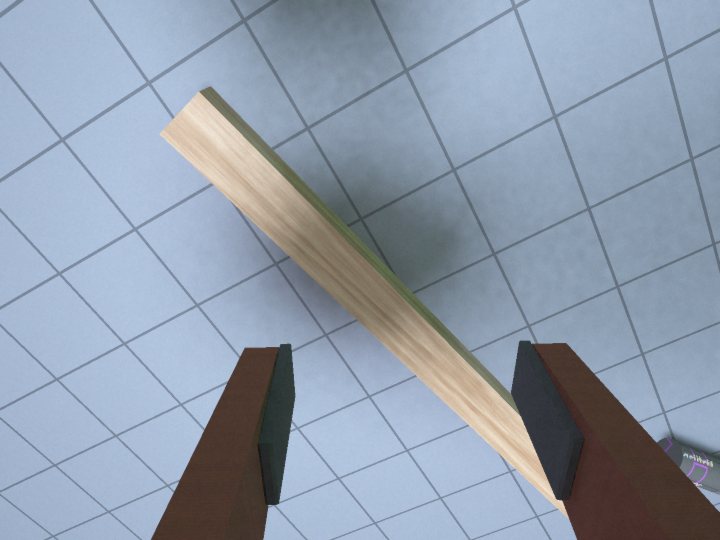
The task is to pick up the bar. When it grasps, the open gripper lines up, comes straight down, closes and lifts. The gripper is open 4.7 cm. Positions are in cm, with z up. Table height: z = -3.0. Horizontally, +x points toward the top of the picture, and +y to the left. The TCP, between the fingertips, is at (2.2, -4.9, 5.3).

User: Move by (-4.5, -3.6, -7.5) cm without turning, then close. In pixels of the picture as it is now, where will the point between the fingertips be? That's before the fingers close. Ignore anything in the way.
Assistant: (475, 342)

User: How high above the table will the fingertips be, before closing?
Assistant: 0.9 cm

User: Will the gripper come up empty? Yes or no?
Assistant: Yes
